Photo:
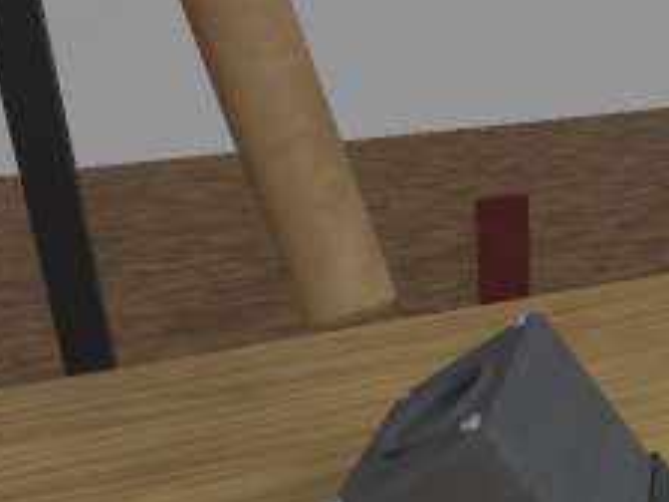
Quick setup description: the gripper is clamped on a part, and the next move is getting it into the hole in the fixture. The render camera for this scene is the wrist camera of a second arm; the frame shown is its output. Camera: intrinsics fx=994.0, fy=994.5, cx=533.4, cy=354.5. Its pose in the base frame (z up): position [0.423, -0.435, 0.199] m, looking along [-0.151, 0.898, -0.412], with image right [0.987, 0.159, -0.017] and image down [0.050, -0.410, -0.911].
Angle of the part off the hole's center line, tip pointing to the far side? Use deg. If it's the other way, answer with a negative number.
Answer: -3
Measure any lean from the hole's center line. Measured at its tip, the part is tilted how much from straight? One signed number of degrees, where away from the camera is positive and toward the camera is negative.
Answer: -3°
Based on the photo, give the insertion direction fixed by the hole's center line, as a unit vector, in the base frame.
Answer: [0.58, 0.00, -0.81]
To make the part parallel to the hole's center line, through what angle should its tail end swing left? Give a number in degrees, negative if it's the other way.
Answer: 19
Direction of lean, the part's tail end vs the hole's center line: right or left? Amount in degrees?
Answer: Right, 19 degrees
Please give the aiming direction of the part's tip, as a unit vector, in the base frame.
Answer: [0.34, -0.20, -0.92]
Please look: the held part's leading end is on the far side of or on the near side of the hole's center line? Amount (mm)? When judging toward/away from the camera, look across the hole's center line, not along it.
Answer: Unclear from this view: somewhere between 13.0 mm to the near side and 0.0 mm. A closer look or another angle would help.
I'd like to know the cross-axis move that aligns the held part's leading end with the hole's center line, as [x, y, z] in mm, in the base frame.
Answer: [-1.0, 4.7, -0.7]
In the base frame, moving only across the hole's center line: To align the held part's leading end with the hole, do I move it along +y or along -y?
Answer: +y
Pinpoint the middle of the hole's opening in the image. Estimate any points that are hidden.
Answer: (431, 404)
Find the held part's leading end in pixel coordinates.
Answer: (352, 317)
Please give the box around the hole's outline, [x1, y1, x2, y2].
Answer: [388, 370, 474, 440]
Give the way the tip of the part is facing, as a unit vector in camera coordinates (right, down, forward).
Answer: [0.32, 0.94, 0.15]
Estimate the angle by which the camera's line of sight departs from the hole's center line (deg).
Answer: 77 degrees
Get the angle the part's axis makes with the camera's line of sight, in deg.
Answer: 87 degrees
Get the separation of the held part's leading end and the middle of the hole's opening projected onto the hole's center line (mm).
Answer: 26.2 mm
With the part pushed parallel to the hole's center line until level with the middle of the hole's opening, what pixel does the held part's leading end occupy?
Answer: (430, 412)
